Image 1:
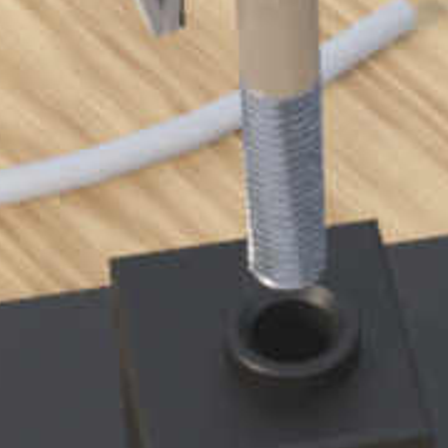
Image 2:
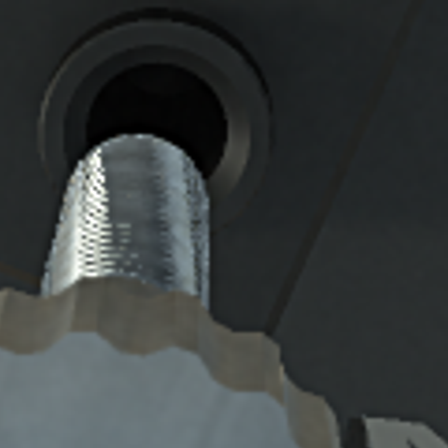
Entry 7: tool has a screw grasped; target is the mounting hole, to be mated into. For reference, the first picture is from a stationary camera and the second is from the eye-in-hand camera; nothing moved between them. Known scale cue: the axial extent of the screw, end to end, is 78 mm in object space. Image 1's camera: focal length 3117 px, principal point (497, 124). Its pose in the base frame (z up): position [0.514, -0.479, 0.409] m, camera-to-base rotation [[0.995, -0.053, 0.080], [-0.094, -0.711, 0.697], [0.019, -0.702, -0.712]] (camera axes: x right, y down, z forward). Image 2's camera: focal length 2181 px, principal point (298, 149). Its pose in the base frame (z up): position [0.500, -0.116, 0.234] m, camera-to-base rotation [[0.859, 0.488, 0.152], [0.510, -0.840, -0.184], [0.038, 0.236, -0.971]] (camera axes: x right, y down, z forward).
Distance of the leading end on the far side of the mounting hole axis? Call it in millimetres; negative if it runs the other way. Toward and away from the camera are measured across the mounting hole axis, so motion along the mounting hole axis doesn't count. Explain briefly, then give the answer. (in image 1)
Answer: Image 1: leading end at (288, 262), mounting hole at (291, 322)
Image 2: leading end at (137, 200), mounting hole at (156, 137)
Let g be the gap along the axis, d the offset away from image 1's camera, and s the offset to the right in image 1
s ≈ -0.2 mm
In image 1 it looks 9.0 mm out along the axis: 0.66 g + 0.75 d = 9.0
In image 2 it looks 5.4 mm out along the axis: 0.23 g - 0.88 d + 0.41 s = 5.4
Solving: g = 16.0 mm, d = -2.1 mm
Answer: -2.1
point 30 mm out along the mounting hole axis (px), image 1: (286, 190)
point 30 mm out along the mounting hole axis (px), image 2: (146, 225)
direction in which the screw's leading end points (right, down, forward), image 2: [-0.04, -0.24, 0.97]
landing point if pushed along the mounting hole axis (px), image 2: (143, 154)
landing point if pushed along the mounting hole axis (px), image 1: (291, 331)

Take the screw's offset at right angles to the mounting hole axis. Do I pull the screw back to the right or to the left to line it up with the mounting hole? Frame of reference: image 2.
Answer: right

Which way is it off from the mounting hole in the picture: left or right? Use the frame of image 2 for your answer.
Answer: Left
